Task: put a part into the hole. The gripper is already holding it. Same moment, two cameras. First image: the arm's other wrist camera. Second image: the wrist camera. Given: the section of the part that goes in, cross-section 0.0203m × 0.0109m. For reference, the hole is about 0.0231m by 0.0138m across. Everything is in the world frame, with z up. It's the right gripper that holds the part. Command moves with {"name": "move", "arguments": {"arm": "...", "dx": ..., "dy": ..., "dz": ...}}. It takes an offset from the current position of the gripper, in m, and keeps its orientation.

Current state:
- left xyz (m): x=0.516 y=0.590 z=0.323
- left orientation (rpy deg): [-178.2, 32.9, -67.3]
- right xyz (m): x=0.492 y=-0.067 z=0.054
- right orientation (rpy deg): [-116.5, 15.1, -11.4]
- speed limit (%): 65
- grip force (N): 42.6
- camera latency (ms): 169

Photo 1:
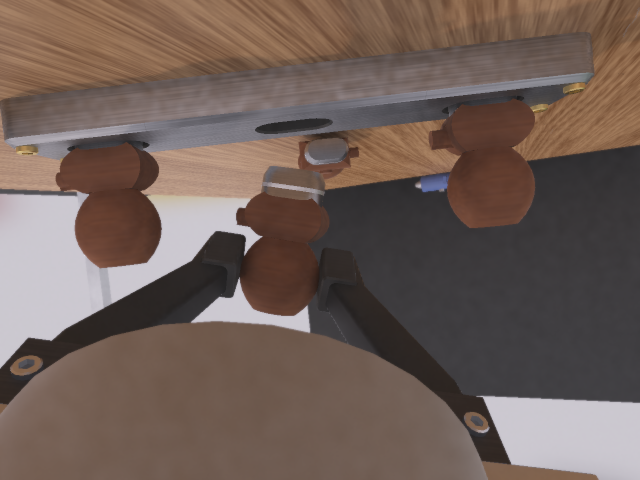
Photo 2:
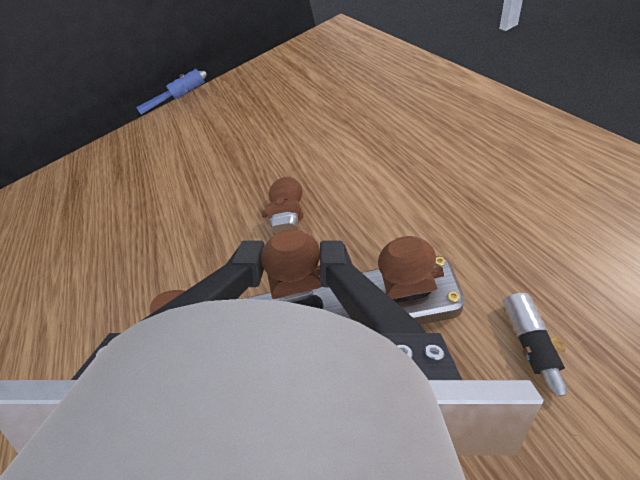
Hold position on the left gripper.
{"name": "move", "arguments": {"arm": "left", "dx": 0.000, "dy": 0.000, "dz": 0.000}}
